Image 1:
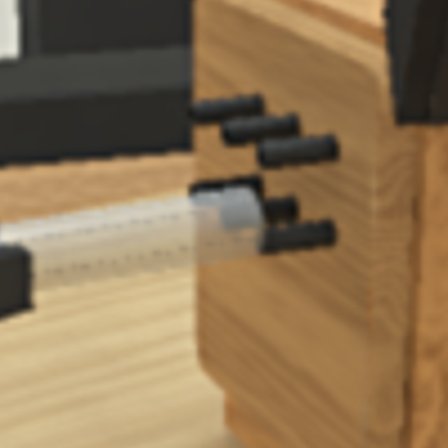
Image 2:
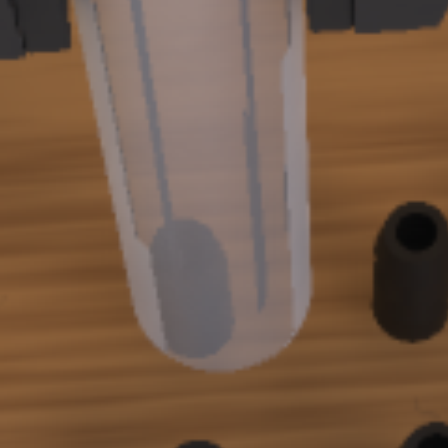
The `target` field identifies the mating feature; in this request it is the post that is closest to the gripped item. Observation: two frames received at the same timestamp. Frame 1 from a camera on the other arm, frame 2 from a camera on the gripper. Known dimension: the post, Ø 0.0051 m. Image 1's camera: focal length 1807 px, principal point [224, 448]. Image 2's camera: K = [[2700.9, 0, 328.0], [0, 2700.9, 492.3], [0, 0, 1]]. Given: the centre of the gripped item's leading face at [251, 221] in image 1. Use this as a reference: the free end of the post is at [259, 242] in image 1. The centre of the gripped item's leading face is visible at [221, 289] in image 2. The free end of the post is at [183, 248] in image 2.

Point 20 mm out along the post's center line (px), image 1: [143, 258]
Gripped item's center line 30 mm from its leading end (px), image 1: [75, 249]
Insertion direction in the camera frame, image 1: [0.92, -0.17, 0.36]
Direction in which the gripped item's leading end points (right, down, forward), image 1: [0.92, -0.19, 0.35]
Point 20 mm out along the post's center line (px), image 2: [162, 111]
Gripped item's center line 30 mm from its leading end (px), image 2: [195, 59]
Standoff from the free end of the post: 0.5 mm
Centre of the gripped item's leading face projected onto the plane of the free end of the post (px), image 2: [222, 292]
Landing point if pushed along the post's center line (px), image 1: [254, 221]
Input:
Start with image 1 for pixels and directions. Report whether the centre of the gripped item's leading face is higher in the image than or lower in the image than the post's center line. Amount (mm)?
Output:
Higher, 3.5 mm
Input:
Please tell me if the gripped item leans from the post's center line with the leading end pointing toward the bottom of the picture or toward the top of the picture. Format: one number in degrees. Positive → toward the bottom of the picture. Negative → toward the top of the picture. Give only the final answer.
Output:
-1
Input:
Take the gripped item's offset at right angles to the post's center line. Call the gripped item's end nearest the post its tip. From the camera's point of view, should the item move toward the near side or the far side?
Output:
Toward the near side.
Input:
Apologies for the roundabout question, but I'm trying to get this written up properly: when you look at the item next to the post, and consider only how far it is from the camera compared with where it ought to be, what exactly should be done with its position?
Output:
Move it closer to the camera
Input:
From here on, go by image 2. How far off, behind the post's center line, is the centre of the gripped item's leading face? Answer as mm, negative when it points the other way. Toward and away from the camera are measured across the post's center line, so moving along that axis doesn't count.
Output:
-3.1
